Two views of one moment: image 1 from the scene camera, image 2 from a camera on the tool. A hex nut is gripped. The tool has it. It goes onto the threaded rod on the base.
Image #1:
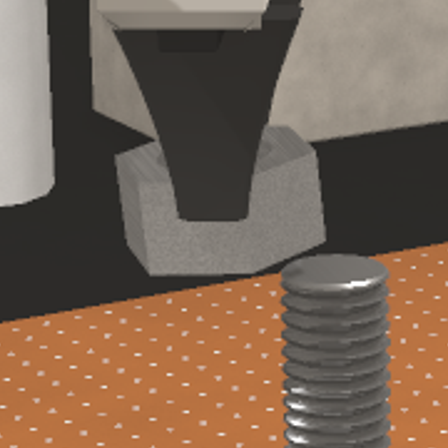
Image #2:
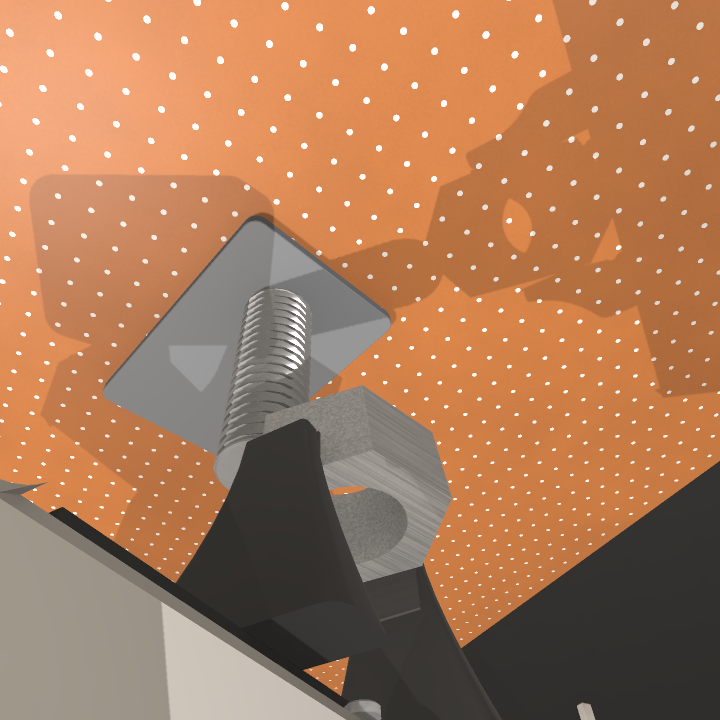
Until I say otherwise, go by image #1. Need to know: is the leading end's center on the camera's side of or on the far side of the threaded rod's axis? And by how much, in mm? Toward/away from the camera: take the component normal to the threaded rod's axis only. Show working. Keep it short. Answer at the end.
Image #1: leading end at (225, 244), threaded rod at (334, 268)
Image #2: leading end at (341, 458), threaded rod at (260, 472)
Let g be the gap along the axis, d the offset away from image #1's camera, and s the offset to the right in image #1
s ≈ -23.2 mm
In image #1 it looks 5.6 mm out along the axis: 0.96 g + 0.29 d + 0.01 s = 5.6
In image #2 it looks 18.5 mm across the axis (right is positive): 0.68 d - 0.74 s = 18.5
Solving: g = 5.5 mm, d = 2.0 mm
=> Far side, 2.0 mm
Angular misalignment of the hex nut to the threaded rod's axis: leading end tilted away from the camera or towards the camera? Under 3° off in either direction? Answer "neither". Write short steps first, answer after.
If it were straight, the hex nut would be seen about 73° from end-on
It's seen about 72° from end-on
Its tail end leans 73 - 72 = 1° towards the camera, so its leading end points away from the camera
=> neither
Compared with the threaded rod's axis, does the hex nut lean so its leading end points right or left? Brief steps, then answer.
Leading end at (225, 244)
10 mm back along its center line: (220, 200)
If it were straight, that would be at (224, 199)
The difference has a component of 4.1 px left
At about 4.71 px/mm, that's 4.1 / 4.71 = 0.9 mm
Its tail end leans asin(0.9 / 10) = 5° that way, so its leading end points right
=> Right
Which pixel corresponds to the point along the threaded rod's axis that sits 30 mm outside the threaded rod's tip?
(332, 133)
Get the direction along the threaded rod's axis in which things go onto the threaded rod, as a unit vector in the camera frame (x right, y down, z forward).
[0.00, 0.95, 0.31]
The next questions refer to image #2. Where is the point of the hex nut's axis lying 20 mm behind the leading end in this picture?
(348, 526)
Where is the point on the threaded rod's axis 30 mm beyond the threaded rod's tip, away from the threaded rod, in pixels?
(247, 582)
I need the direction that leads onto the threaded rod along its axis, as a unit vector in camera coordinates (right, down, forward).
[-0.04, -0.63, 0.77]
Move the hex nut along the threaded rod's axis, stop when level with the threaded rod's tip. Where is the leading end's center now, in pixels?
(341, 441)
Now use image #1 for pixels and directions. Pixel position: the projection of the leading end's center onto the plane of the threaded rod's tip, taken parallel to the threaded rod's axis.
(226, 268)
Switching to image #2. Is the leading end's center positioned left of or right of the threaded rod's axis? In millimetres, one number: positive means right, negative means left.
19.6
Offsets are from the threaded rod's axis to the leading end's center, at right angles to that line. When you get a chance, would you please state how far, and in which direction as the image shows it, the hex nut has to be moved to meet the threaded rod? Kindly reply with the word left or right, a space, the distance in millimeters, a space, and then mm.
left 19.6 mm
